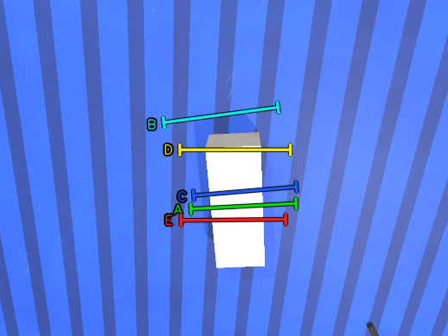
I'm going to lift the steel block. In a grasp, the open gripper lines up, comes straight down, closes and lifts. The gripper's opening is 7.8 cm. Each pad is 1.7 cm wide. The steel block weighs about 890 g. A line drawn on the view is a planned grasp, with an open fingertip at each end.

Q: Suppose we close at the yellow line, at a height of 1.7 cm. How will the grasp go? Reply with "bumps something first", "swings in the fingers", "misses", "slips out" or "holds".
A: swings in the fingers
